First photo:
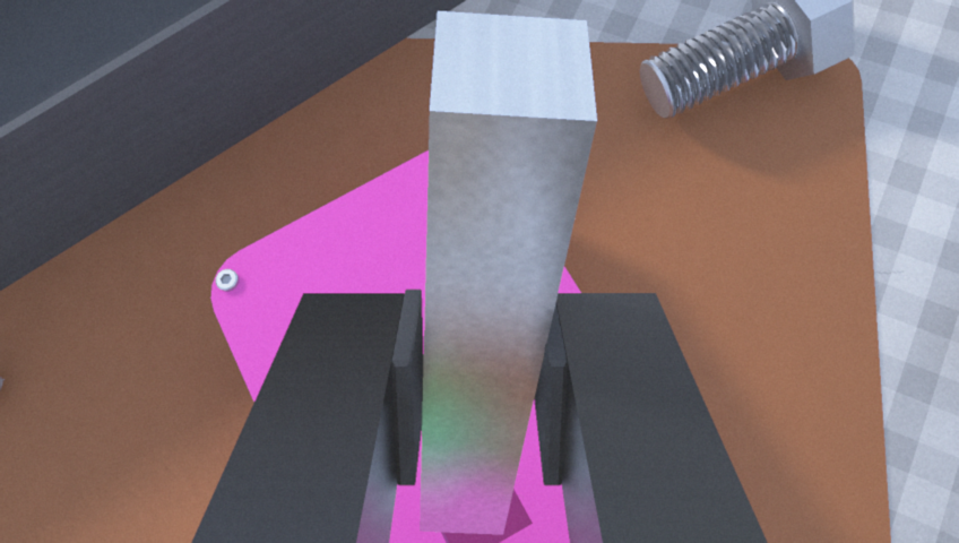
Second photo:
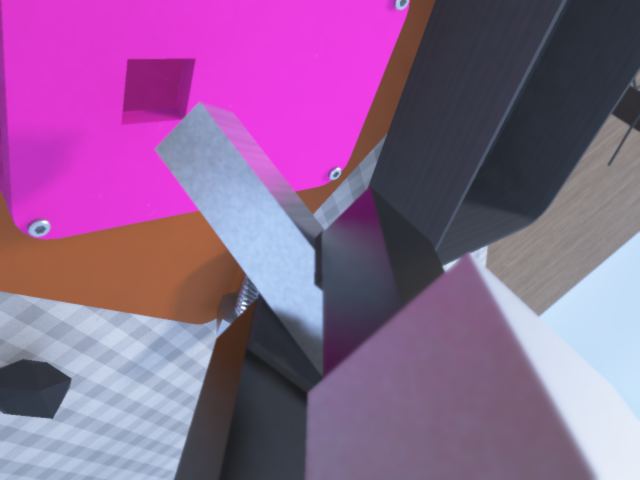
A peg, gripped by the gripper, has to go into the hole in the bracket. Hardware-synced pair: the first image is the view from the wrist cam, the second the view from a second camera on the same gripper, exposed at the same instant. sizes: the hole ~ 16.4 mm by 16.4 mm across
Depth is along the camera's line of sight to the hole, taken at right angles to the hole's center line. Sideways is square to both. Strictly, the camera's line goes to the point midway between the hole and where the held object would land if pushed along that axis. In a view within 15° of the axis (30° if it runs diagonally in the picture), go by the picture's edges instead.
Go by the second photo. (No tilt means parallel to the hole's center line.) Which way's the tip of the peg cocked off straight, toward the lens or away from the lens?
Toward
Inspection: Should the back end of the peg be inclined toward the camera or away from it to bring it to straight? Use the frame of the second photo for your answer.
The back end should be inclined 20° toward the camera.
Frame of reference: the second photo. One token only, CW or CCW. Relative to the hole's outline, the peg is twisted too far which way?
CW
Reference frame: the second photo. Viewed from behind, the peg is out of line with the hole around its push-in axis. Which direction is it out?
Clockwise
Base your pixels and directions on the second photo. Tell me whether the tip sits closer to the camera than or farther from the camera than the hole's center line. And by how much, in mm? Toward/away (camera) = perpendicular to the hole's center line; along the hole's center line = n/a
Farther, 0.5 mm
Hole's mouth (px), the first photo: [475, 506]
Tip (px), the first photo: [462, 493]
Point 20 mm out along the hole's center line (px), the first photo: [462, 495]
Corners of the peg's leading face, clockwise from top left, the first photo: [424, 454], [503, 457], [503, 534], [419, 531]
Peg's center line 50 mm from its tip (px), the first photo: [481, 334]
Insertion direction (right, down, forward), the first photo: [0.10, 0.35, 0.93]
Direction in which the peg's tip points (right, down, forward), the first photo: [-0.06, 0.62, 0.78]
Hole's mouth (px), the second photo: [158, 91]
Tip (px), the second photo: [195, 130]
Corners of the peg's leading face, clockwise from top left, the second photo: [199, 101], [233, 112], [191, 155], [154, 149]
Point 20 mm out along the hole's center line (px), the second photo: [199, 139]
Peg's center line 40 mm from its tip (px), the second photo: [304, 274]
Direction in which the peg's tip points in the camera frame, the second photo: [-0.60, -0.78, 0.17]
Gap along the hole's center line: 16.6 mm
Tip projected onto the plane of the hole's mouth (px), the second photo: [161, 91]
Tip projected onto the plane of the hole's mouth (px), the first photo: [473, 502]
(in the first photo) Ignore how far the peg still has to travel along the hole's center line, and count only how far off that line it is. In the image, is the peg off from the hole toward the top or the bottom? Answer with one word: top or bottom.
top
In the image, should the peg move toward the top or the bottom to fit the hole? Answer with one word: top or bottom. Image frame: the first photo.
bottom
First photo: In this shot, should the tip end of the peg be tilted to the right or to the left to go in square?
It should be tilted to the right.
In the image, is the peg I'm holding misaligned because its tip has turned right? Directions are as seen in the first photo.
No
